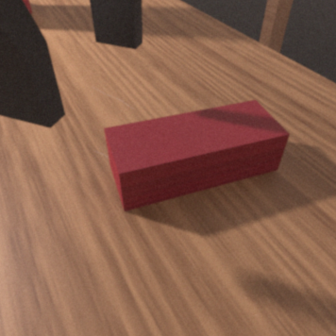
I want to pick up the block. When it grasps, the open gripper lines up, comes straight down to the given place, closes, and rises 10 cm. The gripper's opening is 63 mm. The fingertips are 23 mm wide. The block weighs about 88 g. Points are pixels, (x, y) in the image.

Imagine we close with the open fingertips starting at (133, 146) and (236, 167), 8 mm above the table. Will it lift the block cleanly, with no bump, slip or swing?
No.
